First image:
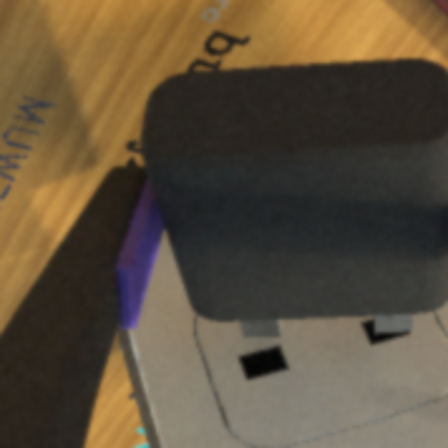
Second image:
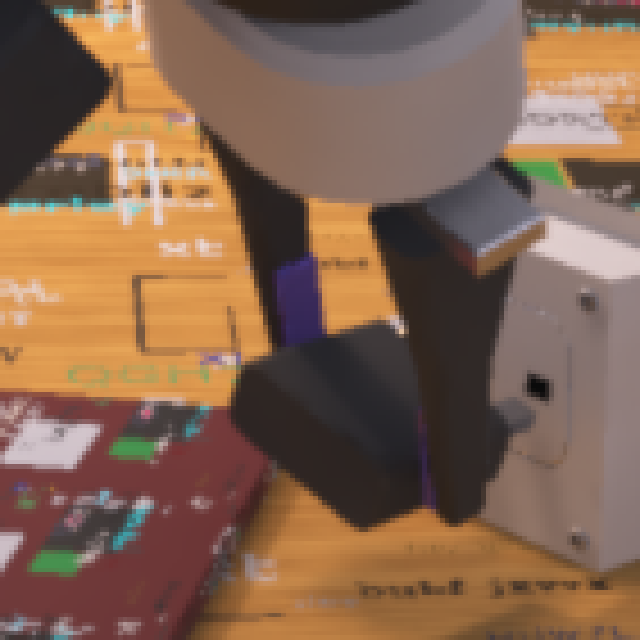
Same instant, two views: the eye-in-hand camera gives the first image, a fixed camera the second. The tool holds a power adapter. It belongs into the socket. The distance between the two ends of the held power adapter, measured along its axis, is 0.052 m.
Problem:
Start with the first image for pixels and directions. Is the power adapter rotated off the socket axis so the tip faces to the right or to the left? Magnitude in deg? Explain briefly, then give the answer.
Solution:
Tip at x=328, y=326
50 mm back along its center line: x=299, y=115
If it were straight, that would be at x=341, y=104
The difference has a component of 40.8 px to the left
At about 7.74 px/mm, that's 40.8 / 7.74 = 5.3 mm
Its back end leans asin(5.3 / 50) = 6° that way, so its tip points to the right
=> Right, 6 degrees
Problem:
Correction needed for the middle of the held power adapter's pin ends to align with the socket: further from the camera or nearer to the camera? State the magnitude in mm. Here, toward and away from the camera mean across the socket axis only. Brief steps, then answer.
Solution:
The first image: tip at x=328, y=326, socket at x=325, y=345
The second image: tip at x=486, y=381, socket at x=501, y=372
Let g be the gap along the axis, d the offset away from the first image's camera, and s the offset to the right in the first image
s ≈ 0.3 mm
In the first image it looks 3.2 mm out along the axis: 0.56 g + 0.83 d = 3.2
In the second image it looks 3.3 mm out along the axis: 0.78 g + 0.48 d + 0.41 s = 3.3
Solving: g = 2.9 mm, d = 1.9 mm
=> Nearer, 1.9 mm
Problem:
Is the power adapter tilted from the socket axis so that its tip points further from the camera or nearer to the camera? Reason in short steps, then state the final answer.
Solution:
If it were straight, the power adapter would be seen about 35° from end-on
It's seen about 33° from end-on
Its back end leans 35 - 33 = 2° nearer to the camera, so its tip points further from the camera
=> Further
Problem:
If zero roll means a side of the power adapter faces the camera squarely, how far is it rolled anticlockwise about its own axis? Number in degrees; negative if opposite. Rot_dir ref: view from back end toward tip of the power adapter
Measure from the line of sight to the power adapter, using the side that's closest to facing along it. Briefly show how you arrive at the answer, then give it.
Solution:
Across its tip, its midline runs from x=244, y=329 to x=412, y=322
Square to the camera, that would run from x=244, y=337 to x=411, y=314
So it's rolled about 6° clockwise
=> -6
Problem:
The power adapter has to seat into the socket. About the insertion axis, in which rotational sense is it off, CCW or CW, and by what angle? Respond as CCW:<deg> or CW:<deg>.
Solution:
CW:20
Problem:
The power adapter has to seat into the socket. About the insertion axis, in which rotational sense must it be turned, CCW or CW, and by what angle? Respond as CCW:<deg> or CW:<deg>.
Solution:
CCW:20
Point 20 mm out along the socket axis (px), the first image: x=329, y=272
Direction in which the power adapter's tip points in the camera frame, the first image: [0.11, 0.67, 0.74]
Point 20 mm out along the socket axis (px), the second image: x=425, y=392
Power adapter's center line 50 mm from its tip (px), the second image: x=309, y=444
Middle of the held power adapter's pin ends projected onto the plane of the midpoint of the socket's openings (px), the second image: x=497, y=378
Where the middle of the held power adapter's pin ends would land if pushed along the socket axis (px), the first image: x=327, y=336
